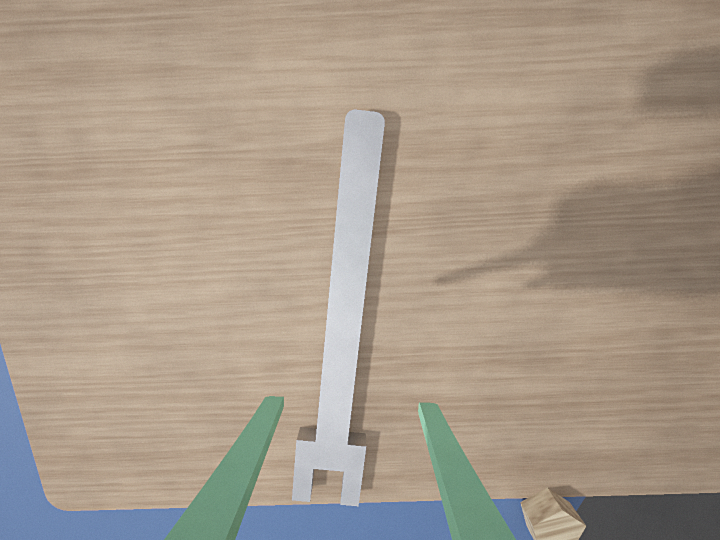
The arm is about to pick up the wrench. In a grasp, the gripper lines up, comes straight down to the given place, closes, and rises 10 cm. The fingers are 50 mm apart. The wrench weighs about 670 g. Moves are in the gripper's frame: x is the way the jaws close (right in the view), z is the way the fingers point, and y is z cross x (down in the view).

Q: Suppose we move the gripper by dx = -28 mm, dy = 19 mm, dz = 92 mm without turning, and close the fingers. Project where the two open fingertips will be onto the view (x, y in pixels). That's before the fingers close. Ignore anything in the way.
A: (274, 340) and (349, 343)

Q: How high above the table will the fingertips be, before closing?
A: 5 mm

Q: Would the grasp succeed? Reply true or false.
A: false

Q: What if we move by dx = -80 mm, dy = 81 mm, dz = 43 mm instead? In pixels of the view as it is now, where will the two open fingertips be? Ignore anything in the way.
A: (159, 476) and (249, 479)

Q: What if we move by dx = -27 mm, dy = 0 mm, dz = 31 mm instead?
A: (240, 357) and (348, 362)
